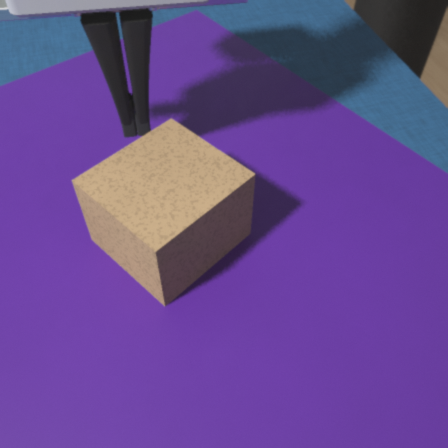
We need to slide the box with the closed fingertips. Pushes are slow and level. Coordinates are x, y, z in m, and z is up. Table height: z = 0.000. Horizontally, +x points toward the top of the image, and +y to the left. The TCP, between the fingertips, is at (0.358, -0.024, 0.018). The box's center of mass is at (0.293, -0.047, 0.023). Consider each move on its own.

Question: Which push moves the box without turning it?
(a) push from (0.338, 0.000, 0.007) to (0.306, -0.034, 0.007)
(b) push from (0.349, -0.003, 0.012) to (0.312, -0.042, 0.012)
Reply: (a)

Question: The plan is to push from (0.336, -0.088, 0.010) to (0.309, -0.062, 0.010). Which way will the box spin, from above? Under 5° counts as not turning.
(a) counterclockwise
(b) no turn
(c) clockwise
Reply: b

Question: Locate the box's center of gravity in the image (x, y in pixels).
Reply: (168, 209)
